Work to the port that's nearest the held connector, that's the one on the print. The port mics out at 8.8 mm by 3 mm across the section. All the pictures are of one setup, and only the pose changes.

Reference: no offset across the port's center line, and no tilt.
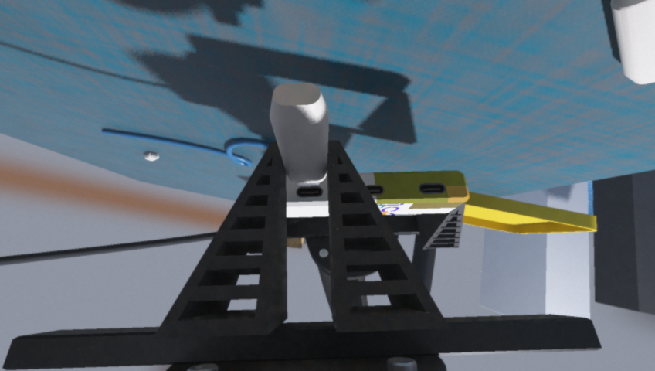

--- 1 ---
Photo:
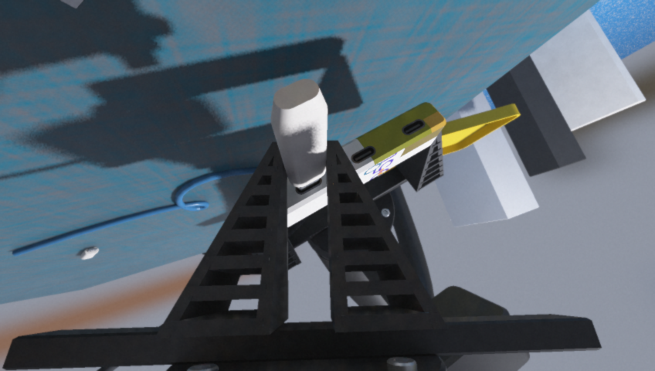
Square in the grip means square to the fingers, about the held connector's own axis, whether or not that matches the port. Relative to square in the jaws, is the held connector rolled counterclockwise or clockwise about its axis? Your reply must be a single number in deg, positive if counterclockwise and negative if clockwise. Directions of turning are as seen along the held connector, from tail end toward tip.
29

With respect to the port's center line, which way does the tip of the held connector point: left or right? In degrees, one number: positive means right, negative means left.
0

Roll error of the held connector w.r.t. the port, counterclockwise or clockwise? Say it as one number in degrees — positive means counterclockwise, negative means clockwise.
0
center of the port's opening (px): (308, 184)

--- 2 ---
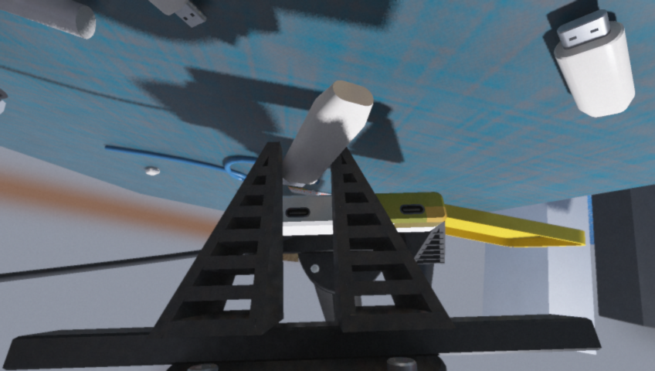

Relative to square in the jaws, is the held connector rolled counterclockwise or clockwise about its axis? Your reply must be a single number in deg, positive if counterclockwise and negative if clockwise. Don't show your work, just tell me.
0

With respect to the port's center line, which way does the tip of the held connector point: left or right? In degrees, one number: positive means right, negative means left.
-21

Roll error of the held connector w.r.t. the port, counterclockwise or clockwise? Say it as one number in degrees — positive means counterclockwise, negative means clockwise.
0
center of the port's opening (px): (297, 212)

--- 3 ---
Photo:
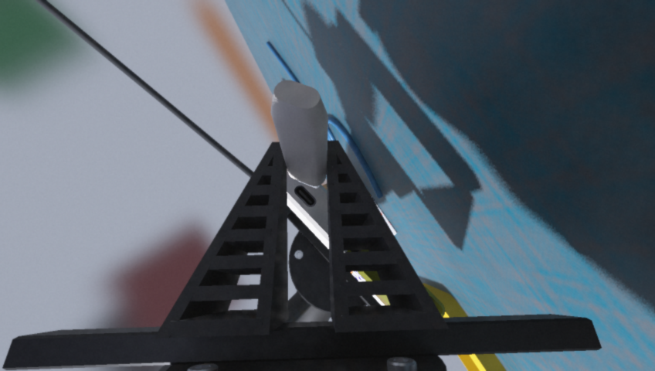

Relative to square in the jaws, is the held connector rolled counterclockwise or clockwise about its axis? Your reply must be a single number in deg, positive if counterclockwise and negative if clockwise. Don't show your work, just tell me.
-25

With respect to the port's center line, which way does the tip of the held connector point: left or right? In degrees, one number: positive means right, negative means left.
0

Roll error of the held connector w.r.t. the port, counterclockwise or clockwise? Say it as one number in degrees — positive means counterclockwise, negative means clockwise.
23
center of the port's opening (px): (305, 196)
